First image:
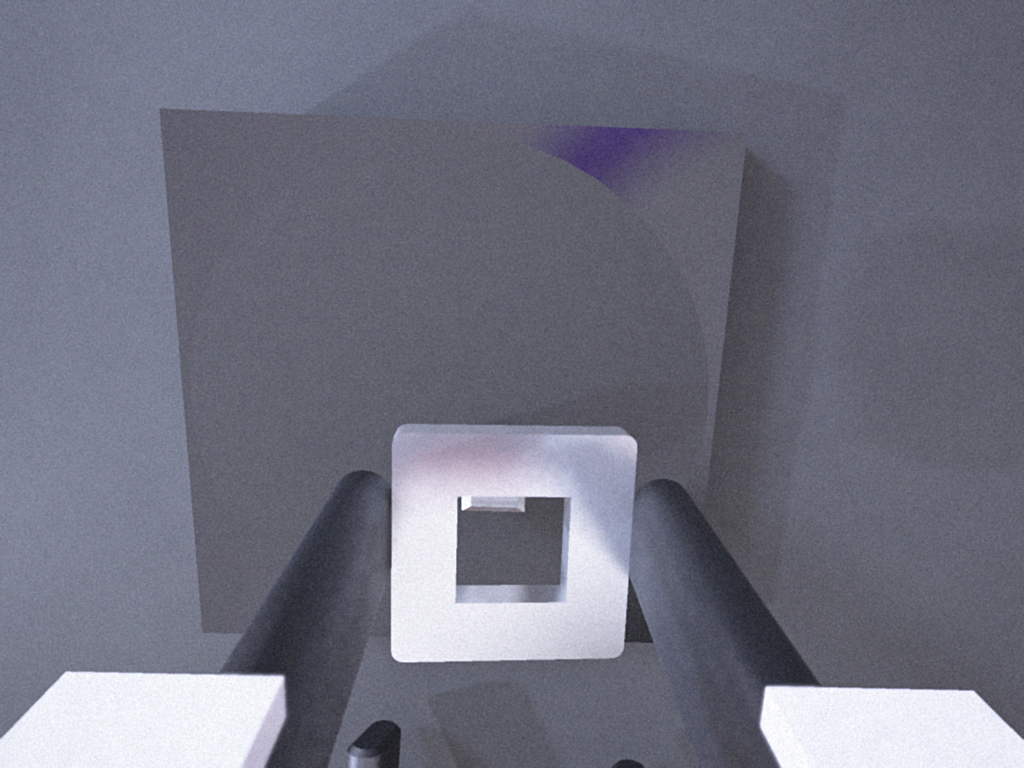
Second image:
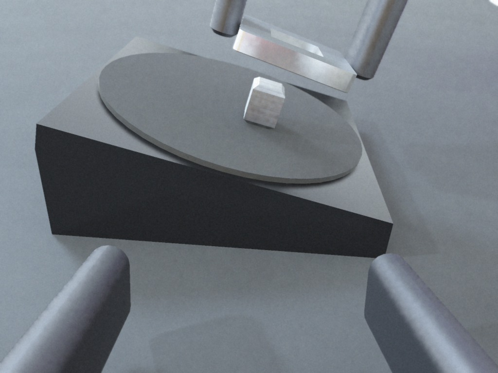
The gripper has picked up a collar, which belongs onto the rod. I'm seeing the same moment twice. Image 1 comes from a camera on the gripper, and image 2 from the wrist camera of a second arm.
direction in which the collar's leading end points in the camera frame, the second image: [-0.35, 0.83, 0.43]
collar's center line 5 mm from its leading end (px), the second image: (293, 47)
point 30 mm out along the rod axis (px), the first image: (492, 549)
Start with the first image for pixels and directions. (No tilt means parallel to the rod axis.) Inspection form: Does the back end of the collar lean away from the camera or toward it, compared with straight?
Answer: The back end leans 4° toward the camera.
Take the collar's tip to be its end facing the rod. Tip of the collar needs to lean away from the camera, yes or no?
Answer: No
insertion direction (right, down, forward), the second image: [-0.28, 0.82, 0.50]
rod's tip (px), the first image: (493, 485)
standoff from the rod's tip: 13.8 mm
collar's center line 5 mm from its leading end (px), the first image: (511, 545)
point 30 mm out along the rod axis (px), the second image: (293, 15)
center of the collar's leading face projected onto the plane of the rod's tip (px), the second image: (278, 90)
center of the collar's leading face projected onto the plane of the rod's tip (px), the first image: (508, 507)
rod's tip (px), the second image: (270, 84)
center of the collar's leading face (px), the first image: (509, 535)
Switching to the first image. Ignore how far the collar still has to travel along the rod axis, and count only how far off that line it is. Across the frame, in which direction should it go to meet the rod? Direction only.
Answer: left
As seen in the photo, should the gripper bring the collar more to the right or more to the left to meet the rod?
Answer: It should bring it more to the left.
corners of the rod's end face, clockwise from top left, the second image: (259, 77), (281, 83), (281, 91), (258, 84)
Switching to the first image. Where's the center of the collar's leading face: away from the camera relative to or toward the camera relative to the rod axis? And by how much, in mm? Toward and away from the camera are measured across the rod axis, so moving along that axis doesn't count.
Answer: away, 5.3 mm
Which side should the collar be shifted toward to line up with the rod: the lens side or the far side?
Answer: the lens side
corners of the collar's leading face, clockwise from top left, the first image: (395, 423), (627, 426), (614, 637), (394, 641)
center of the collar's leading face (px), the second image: (288, 59)
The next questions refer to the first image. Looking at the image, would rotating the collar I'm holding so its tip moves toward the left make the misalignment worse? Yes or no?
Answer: Yes
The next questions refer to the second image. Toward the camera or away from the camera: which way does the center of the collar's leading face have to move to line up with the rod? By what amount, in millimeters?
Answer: away, 4.8 mm
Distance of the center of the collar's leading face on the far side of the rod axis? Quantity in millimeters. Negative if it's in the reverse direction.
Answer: -4.8
